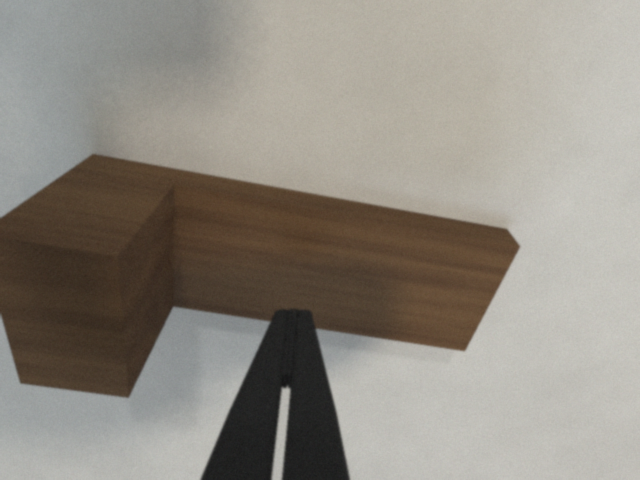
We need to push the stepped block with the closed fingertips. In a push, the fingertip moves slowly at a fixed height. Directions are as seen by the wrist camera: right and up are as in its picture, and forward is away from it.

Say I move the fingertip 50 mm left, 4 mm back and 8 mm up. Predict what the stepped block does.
It slides along with almost no turn.

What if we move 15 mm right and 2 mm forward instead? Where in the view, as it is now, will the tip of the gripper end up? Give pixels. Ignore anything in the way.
[344, 313]

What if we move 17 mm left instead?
[238, 314]

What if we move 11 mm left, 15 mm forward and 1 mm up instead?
[262, 303]

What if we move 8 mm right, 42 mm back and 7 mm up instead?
[322, 316]

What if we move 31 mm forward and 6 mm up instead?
[299, 282]

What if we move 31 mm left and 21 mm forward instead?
[208, 303]

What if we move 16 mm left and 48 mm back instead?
[190, 363]
